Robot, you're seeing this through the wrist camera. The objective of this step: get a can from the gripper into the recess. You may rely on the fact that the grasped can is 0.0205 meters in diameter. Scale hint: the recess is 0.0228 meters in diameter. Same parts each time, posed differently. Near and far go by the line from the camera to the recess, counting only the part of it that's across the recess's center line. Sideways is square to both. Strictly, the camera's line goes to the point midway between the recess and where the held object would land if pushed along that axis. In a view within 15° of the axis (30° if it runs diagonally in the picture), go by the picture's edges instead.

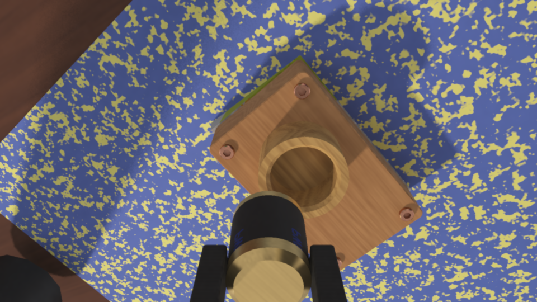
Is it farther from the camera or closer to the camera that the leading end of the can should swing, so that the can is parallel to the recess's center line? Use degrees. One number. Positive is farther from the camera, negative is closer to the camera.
3.4
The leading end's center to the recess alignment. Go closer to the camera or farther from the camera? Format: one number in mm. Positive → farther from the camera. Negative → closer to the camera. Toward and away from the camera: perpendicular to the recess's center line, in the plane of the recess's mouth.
0
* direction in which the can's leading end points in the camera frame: [0.00, -0.44, 0.90]
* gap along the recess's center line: 22 mm

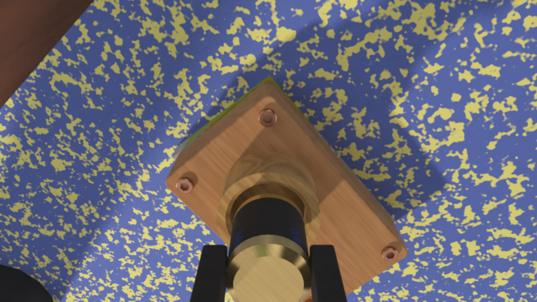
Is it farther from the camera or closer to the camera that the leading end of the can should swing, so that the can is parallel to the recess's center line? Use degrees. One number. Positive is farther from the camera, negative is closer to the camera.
0.0
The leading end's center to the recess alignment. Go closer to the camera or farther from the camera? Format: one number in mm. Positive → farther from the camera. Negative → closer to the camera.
0
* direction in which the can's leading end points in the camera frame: [0.00, -0.37, 0.93]
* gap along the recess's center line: 1 mm

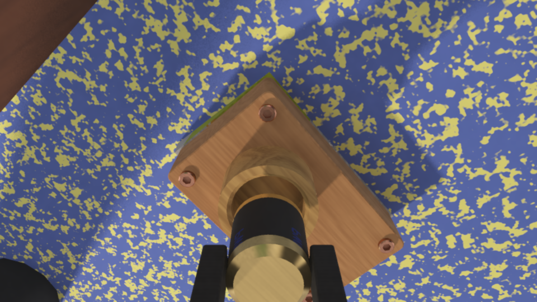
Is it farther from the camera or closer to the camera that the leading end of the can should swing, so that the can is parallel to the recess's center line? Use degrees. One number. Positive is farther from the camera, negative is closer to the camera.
0.1
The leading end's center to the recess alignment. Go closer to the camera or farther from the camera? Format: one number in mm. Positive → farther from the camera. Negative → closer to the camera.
0
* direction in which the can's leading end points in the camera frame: [0.00, -0.37, 0.93]
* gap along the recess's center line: 6 mm

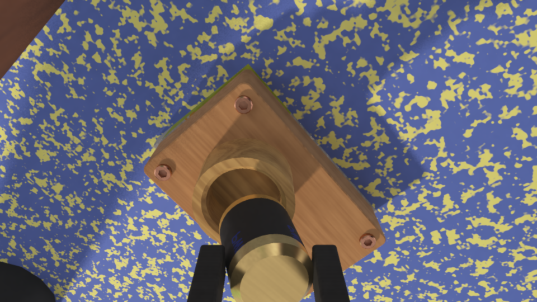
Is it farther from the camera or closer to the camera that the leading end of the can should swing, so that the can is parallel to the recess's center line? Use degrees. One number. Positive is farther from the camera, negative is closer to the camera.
-1.3
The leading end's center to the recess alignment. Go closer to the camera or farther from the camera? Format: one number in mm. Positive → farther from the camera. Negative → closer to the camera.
-3
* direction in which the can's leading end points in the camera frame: [-0.21, -0.36, 0.91]
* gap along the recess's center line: 4 mm

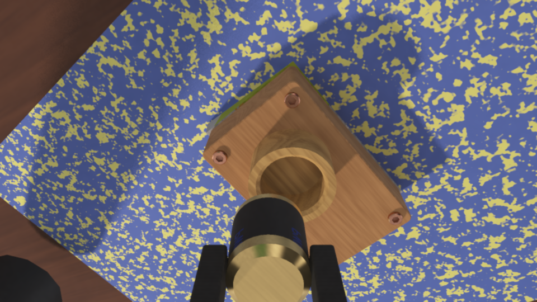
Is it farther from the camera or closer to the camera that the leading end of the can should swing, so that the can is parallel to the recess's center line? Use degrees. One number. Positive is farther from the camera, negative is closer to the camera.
-3.8
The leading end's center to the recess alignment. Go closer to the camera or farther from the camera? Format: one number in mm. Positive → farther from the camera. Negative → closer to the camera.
3
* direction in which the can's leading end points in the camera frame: [0.00, -0.37, 0.93]
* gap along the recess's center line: 26 mm

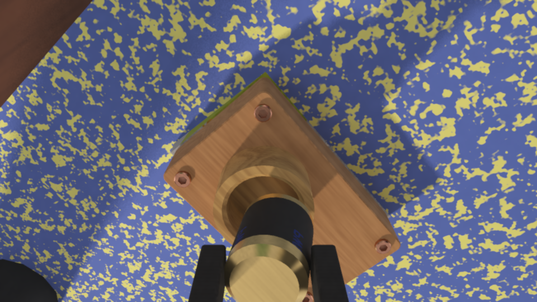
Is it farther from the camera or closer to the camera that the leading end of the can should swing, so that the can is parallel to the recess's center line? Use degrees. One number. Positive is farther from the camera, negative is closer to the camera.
0.4
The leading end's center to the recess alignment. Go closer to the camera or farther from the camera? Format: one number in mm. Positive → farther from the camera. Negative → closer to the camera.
0
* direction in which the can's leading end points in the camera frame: [0.15, -0.38, 0.91]
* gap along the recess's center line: 5 mm

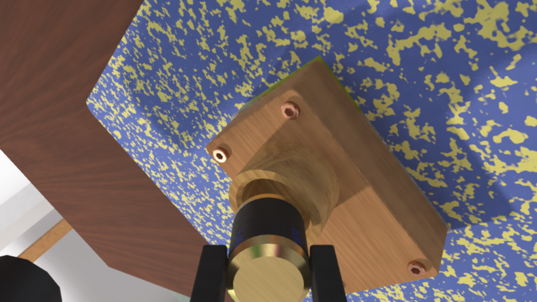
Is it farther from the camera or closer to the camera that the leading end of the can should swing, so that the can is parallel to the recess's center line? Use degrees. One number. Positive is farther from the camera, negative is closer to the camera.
-24.8
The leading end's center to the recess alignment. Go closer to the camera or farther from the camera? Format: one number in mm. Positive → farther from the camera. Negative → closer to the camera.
0
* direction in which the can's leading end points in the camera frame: [0.00, -0.37, 0.93]
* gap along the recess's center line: 4 mm

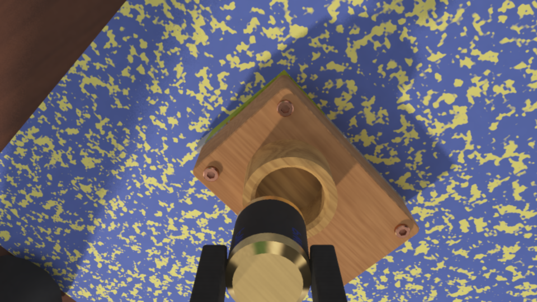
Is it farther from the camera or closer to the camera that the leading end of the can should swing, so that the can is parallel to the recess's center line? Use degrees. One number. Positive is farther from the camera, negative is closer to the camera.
-3.2
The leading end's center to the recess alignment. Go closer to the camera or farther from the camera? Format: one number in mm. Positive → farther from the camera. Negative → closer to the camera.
0
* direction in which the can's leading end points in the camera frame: [0.03, -0.32, 0.95]
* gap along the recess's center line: 14 mm
